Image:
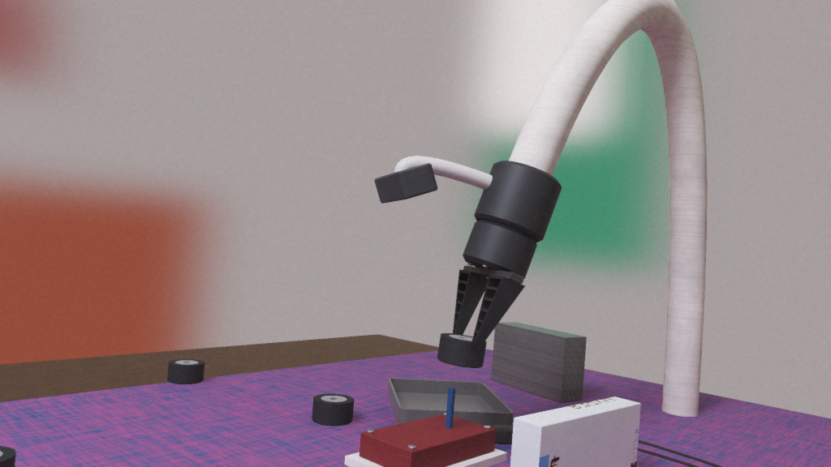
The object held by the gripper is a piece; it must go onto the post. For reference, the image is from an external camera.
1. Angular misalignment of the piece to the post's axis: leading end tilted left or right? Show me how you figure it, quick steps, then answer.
Leading end at (459, 362)
20 mm back along its center line: (463, 339)
If it were straight, that would be at (461, 339)
The difference has a component of 2.0 px right
At about 1.16 px/mm, that's 2.0 / 1.16 = 1.7 mm
Its top leans asin(1.7 / 20) = 5° that way, so its leading end points left
Answer: Left
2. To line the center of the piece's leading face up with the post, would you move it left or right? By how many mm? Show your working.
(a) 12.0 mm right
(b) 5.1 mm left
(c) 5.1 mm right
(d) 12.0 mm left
Leading end at (459, 362), post at (451, 388)
Gap along the axis ≈ 21.1 mm
Pushed straight on, it lands at (457, 386)
Its miss has a component of 6.0 px right
Scale that way ≈ 1.17 px/mm
Offset = 6.0 / 1.17 = 5.1 mm
Answer: b
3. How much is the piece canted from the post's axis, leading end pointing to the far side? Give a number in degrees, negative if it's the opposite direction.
0
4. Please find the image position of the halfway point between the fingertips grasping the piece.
(464, 344)
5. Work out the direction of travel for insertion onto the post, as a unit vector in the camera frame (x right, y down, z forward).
[-0.08, 1.00, -0.01]
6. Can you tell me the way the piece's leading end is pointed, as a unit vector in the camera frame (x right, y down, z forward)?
[-0.16, 0.99, -0.01]
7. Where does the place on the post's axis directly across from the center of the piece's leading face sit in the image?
(453, 363)
